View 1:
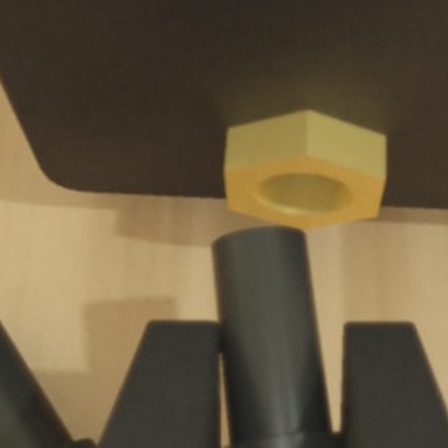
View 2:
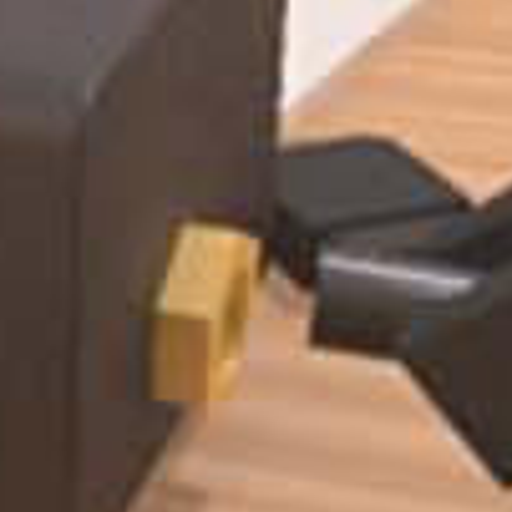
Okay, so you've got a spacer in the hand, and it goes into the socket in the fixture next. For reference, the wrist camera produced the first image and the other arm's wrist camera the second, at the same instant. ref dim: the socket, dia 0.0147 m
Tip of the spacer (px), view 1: (258, 241)
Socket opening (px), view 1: (303, 195)
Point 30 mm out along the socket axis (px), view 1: (294, 403)
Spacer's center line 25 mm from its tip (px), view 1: (281, 437)
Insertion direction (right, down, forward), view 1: [0.04, -0.87, 0.50]
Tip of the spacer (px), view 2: (314, 297)
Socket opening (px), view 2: (233, 322)
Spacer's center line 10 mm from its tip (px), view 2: (399, 311)
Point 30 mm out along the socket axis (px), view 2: (474, 367)
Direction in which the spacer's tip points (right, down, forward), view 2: [-0.96, -0.16, 0.25]
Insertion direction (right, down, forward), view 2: [-0.89, -0.15, 0.43]
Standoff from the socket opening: 11.2 mm
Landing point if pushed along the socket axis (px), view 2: (224, 281)
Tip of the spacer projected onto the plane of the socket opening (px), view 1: (263, 165)

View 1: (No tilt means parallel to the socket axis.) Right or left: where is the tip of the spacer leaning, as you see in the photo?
left

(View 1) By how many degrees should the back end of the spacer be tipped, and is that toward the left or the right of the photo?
10°, toward the left.

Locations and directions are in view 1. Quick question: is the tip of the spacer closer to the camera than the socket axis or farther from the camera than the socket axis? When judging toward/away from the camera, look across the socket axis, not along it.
Closer

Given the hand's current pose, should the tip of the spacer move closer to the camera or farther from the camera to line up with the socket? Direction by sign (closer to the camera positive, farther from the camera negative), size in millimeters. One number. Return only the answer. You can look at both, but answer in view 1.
-8.9

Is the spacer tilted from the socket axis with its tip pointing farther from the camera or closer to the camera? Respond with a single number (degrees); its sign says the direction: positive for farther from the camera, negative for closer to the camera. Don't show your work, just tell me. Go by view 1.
-5

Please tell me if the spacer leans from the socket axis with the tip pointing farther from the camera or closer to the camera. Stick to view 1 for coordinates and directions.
Closer
